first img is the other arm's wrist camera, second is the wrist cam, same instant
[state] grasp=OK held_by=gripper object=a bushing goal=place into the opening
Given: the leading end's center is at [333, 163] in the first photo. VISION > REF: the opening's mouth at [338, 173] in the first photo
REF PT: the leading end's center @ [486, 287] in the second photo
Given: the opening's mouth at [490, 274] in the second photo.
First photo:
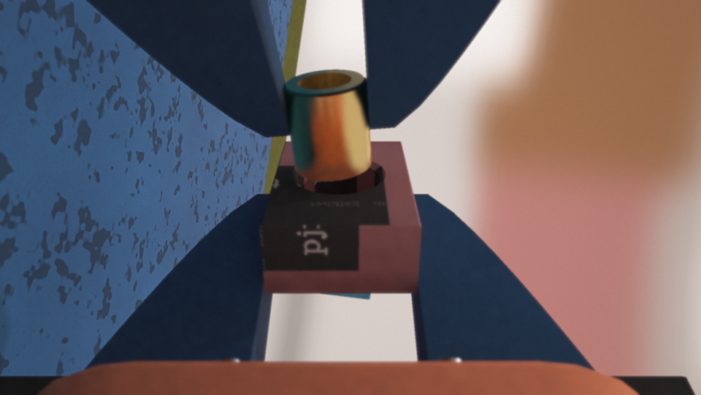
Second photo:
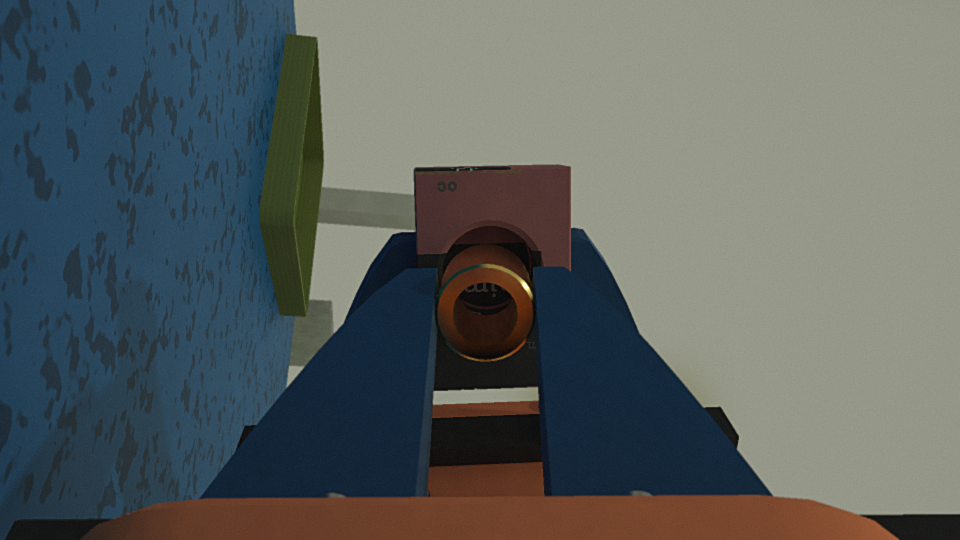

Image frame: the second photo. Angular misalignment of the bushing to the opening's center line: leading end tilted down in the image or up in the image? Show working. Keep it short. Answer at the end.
Leading end at [486, 287]
10 mm back along its center line: [485, 300]
If it were straight, that would be at [489, 298]
The difference has a component of 2.3 px down in the image
At about 5.31 px/mm, that's 2.3 / 5.31 = 0.4 mm
Its rear end leans asin(0.4 / 10) = 2° that way, so its leading end points up in the image
Final answer: Up
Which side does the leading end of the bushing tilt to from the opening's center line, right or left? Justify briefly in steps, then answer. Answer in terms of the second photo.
Leading end at [486, 287]
10 mm back along its center line: [485, 300]
If it were straight, that would be at [489, 298]
The difference has a component of 4.3 px left
At about 5.41 px/mm, that's 4.3 / 5.41 = 0.8 mm
Its rear end leans asin(0.8 / 10) = 5° that way, so its leading end points right
Final answer: Right
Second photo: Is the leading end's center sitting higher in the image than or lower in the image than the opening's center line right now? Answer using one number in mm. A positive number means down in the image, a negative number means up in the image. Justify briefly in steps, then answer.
Leading end at [486, 287], opening at [490, 274]
Gap along the axis ≈ 3.5 mm
Pushed straight in, it lands at [485, 284]
Its miss has a component of 10.2 px down in the image
Scale that way ≈ 4.86 px/mm
Offset = 10.2 / 4.86 = 2.1 mm
Final answer: 2.1
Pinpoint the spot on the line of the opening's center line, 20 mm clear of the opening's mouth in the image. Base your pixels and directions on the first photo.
[337, 89]
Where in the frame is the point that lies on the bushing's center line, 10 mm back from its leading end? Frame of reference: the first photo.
[328, 121]
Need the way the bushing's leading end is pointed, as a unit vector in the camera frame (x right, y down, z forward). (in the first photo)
[0.08, 0.87, 0.49]
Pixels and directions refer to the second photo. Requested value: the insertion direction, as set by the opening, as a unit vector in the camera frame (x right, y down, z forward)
[-0.06, -0.17, 0.98]
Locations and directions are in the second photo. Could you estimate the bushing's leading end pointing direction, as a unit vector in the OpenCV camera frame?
[0.02, -0.21, 0.98]
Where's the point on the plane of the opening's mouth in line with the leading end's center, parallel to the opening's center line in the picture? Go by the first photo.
[333, 177]
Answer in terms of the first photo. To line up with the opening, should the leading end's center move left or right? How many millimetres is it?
1.2 mm right
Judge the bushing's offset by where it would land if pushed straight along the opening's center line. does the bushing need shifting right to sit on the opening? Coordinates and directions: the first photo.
yes
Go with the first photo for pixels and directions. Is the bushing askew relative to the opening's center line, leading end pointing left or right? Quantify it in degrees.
5° right
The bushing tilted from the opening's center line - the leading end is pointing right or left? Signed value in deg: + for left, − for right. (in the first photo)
-5
